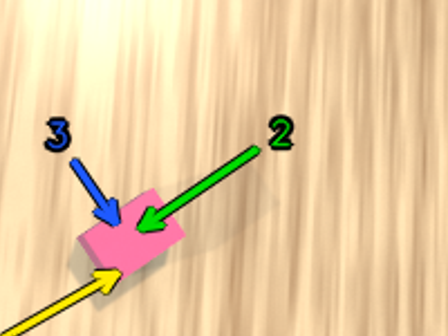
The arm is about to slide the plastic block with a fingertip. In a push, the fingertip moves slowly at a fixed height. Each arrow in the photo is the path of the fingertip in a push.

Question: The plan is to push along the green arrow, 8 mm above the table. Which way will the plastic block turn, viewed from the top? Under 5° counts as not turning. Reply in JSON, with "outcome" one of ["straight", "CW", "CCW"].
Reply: {"outcome": "straight"}
